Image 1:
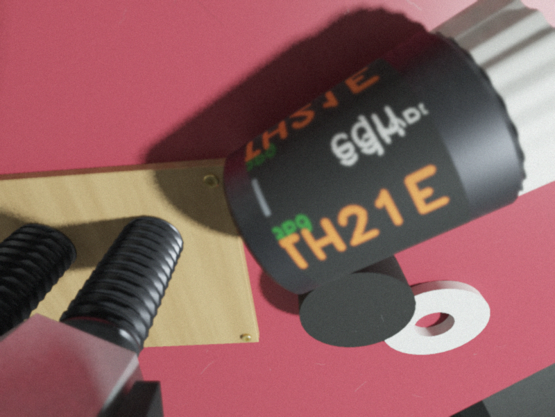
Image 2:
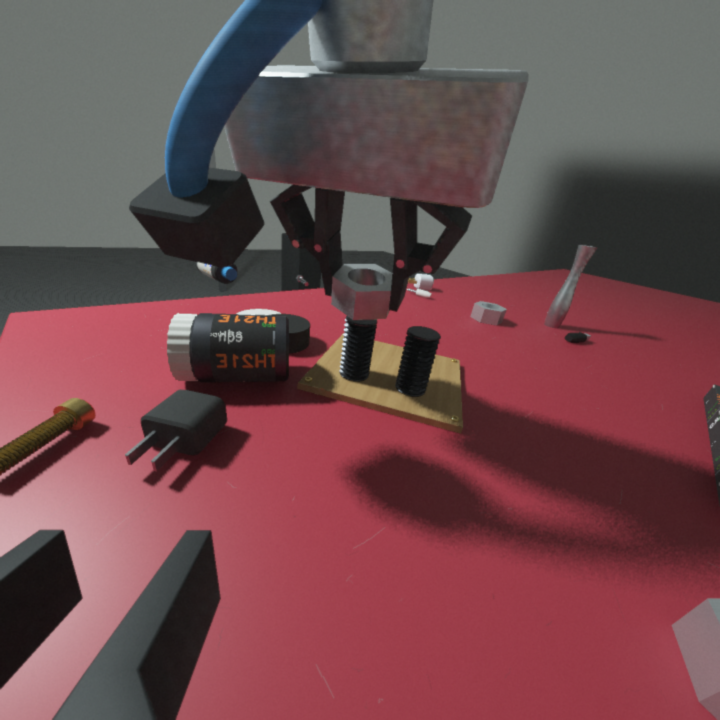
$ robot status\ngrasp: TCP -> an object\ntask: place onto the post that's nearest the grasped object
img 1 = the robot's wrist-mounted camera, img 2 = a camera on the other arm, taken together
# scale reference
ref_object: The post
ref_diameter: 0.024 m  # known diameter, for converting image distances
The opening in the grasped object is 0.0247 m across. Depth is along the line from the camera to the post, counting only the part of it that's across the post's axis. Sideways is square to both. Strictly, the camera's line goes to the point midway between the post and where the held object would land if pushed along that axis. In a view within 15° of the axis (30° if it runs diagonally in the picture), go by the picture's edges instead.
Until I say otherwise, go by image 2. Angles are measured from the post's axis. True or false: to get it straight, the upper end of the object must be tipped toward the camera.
False
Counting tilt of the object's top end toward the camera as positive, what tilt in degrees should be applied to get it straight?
-13°
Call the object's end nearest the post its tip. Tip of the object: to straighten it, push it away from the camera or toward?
Toward
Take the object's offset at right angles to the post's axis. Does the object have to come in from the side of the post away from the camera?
No
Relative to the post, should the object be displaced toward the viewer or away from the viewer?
Away from the viewer
